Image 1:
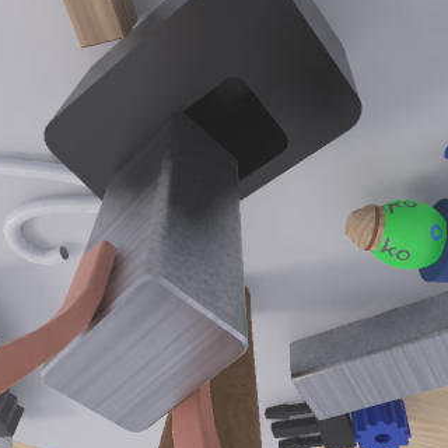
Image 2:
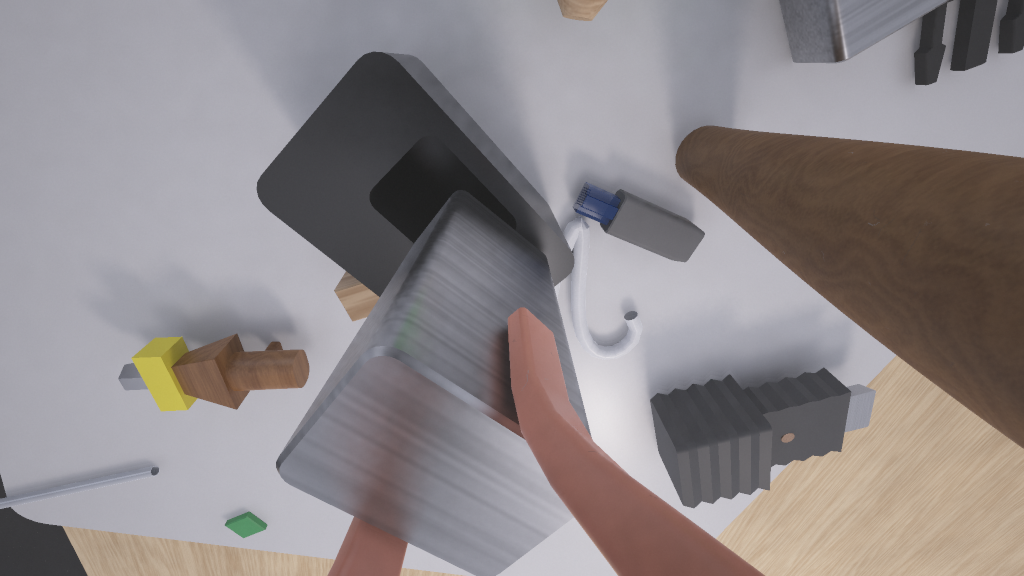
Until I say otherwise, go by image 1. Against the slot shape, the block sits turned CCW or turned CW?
CCW
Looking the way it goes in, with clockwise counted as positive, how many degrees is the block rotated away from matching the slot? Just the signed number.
-7.9
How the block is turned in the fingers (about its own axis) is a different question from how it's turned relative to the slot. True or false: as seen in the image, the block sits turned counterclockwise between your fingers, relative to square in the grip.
True
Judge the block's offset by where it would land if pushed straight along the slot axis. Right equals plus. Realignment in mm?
11 mm
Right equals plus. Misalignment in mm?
-11 mm
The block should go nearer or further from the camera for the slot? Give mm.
Nearer, 12 mm.
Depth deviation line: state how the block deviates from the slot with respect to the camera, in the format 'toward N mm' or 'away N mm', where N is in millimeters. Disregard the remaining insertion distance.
away 12 mm
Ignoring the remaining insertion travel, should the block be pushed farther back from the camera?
No.
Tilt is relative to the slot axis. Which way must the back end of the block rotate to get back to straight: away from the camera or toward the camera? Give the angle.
Away from the camera, 4.1°
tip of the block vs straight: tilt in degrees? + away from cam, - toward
+4.1°
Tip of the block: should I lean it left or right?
Right.
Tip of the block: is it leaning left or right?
Left.
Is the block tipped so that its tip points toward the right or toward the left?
Its tip points toward the left.
